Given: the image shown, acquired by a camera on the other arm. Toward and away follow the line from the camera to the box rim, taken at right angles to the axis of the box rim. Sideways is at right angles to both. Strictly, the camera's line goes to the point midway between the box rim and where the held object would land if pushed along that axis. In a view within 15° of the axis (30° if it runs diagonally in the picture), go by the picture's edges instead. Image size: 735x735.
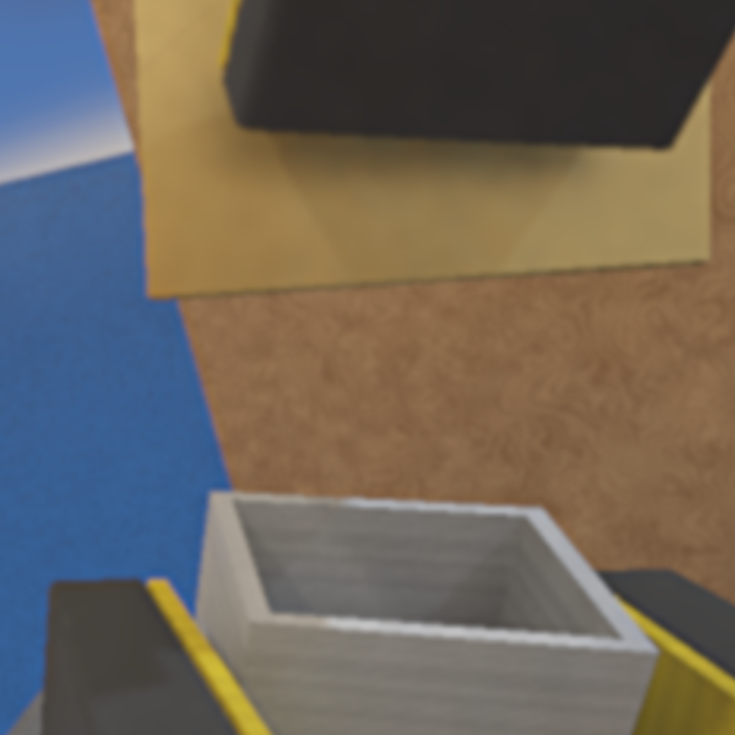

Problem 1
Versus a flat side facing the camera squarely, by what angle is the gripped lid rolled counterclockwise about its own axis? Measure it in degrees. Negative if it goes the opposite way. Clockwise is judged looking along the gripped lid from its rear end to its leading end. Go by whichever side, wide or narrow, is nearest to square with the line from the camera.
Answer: 9

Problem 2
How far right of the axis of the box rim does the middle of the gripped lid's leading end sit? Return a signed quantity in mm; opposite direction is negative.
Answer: -5.2

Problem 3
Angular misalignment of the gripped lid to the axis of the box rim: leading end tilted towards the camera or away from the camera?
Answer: Towards

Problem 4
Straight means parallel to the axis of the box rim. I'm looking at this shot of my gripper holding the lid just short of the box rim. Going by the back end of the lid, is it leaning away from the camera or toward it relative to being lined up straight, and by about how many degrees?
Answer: Away from the camera, 15°

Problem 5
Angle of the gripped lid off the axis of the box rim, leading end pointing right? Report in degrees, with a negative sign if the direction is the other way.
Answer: 11

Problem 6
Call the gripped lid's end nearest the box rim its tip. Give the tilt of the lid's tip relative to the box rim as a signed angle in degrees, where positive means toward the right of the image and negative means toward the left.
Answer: +11°

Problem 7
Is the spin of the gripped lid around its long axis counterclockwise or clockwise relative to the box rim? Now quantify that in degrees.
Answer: Clockwise, 6°

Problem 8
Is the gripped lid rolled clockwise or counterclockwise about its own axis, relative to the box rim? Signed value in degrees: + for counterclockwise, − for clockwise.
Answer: -6

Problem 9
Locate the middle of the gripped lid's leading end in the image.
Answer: (372, 279)

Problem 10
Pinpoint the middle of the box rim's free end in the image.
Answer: (405, 561)

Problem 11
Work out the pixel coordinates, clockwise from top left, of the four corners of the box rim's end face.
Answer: (210, 491), (542, 509), (658, 652), (249, 621)

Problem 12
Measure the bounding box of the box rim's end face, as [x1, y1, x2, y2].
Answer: [210, 491, 658, 652]

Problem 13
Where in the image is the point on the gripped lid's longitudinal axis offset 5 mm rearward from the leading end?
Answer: (370, 202)

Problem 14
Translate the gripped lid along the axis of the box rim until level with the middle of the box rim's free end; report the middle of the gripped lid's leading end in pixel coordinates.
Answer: (323, 557)

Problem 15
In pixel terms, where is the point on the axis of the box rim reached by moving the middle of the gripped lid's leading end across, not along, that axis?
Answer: (465, 279)
